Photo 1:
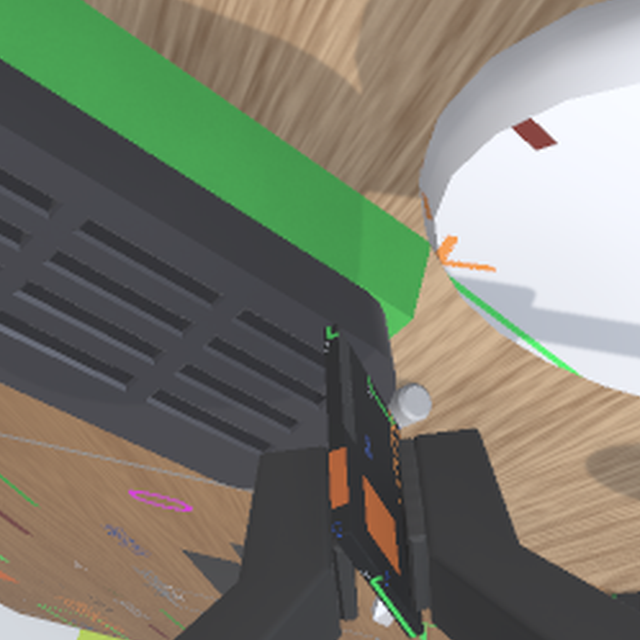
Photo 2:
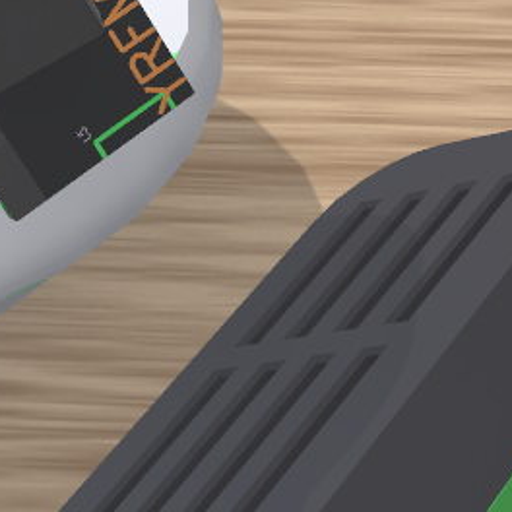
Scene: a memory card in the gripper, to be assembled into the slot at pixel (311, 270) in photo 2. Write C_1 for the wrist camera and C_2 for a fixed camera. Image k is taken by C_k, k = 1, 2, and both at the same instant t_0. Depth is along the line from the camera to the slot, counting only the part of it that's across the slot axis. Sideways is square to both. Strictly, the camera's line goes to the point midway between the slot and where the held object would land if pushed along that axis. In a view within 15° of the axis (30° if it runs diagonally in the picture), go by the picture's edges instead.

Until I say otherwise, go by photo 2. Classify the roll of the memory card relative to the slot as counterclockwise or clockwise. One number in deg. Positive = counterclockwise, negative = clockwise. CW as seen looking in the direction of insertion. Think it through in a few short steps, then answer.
Across its leading end, its midline runs from (13, 221) to (192, 92)
Matched to the slot, that would run from (38, 222) to (167, 92)
So it's rolled about 25° clockwise
Answer: -25
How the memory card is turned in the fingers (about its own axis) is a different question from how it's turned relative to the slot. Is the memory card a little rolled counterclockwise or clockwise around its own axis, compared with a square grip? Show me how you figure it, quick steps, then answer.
Across its leading end, its midline runs from (13, 221) to (192, 92)
Square in the fingers, that would run from (6, 211) to (200, 100)
So it's rolled about 18° counterclockwise
Answer: Counterclockwise
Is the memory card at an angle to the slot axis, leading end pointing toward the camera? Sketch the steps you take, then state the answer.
Leading end at (104, 155)
10 mm back along its center line: (57, 82)
If it were straight, that would be at (55, 82)
The difference has a component of 0.9 px toward the camera
At about 2.37 px/mm, that's 0.9 / 2.37 = 0.4 mm
Its tail end leans asin(0.4 / 10) = 2° that way, so its leading end points away from the camera
Answer: No
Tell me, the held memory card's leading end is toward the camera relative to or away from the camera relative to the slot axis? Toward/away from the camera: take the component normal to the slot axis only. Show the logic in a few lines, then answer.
Photo 2: leading end at (104, 155), slot at (311, 270)
Photo 1: leading end at (363, 379), slot at (298, 348)
Let g be the gap along the axis, d the offset away from photo 2's camera, and s the offset to the right in photo 2
s ≈ -11.7 mm
In photo 2 it looks 23.0 mm out along the axis: 0.93 g + 0.36 d + 0.01 s = 23.0
In photo 1 it looks 8.9 mm across the axis (right is positive): 0.99 d + 0.14 s = 8.9
Solving: g = 20.7 mm, d = 10.6 mm
Answer: Away
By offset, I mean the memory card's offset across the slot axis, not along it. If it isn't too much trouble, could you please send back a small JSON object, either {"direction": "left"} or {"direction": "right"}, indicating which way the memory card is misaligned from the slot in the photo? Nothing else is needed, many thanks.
{"direction": "left"}
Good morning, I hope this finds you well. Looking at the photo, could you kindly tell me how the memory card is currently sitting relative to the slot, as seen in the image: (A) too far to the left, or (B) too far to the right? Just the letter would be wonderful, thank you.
A
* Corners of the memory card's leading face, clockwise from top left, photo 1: (323, 327), (337, 322), (399, 425), (386, 430)
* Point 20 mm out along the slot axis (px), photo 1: (304, 444)
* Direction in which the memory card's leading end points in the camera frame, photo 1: [-0.13, -0.55, 0.82]
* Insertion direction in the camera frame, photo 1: [-0.17, -0.53, 0.83]
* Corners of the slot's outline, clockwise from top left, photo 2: (361, 204), (376, 202), (257, 340), (241, 342)
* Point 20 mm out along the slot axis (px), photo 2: (216, 124)
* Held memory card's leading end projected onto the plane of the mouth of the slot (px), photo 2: (202, 301)
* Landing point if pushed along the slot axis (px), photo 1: (350, 284)
